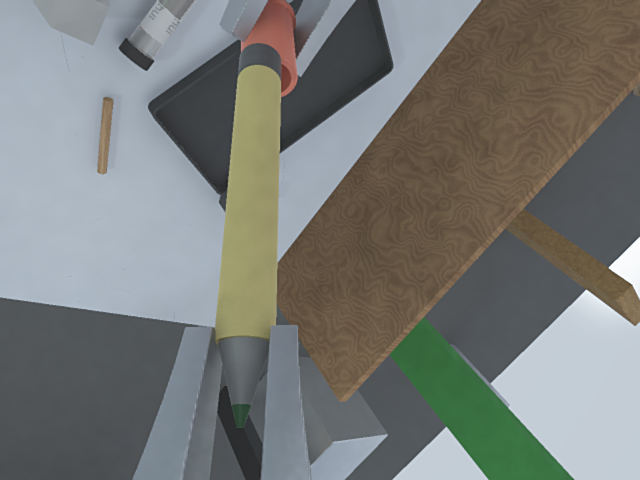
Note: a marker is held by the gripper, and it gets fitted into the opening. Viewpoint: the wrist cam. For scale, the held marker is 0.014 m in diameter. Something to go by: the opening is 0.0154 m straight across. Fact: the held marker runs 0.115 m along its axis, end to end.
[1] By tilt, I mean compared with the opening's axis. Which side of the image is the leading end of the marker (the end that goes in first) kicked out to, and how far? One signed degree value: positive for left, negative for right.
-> -4°
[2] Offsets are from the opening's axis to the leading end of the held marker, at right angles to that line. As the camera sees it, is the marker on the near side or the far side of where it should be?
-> the near side
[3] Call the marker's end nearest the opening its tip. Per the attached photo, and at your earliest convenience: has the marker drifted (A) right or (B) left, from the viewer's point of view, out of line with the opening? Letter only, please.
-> B
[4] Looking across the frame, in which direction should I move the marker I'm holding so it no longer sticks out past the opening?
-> To the right.
